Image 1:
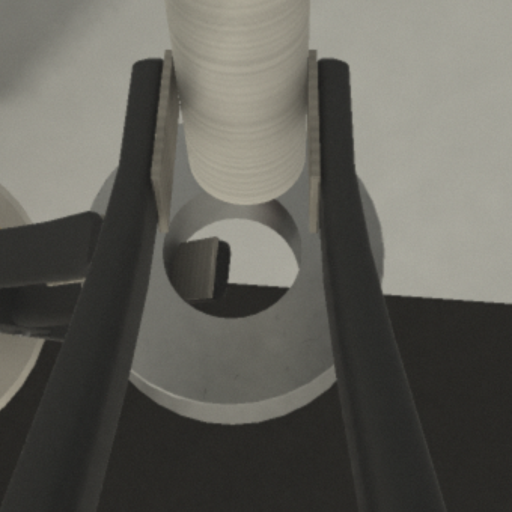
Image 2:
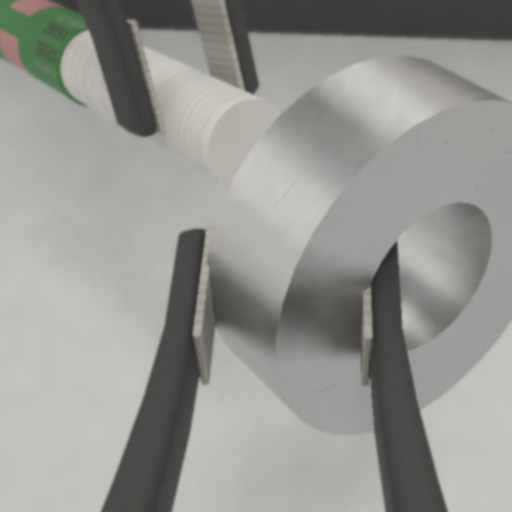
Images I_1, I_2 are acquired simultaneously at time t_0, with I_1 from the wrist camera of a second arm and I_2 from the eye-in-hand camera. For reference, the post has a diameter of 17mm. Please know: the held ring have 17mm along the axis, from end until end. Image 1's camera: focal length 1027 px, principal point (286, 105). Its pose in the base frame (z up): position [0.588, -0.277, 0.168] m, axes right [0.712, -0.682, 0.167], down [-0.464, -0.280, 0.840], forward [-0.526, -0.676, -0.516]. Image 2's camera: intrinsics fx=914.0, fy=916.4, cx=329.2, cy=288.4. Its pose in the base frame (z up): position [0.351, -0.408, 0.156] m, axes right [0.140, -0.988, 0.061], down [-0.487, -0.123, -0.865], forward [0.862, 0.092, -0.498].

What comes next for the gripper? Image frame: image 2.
Tilt the held ring's rear end 5.7° up in the image and 4.4° toward the camera, pivoting on its leading end. Move the held ring 3 mm up in the image. Then guide it straight on.
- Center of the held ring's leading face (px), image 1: (232, 250)
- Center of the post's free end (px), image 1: (247, 153)
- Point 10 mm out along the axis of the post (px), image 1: (249, 186)
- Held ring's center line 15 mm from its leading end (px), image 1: (235, 275)
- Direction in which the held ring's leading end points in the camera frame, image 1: [0.01, -0.45, -0.89]
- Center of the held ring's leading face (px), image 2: (354, 225)
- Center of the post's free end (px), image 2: (248, 145)
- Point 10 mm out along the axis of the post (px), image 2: (280, 162)
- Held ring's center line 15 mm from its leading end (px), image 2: (421, 273)
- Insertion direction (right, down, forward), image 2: [-0.61, -0.39, 0.69]
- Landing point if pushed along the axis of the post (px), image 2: (232, 158)
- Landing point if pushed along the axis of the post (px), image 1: (222, 146)
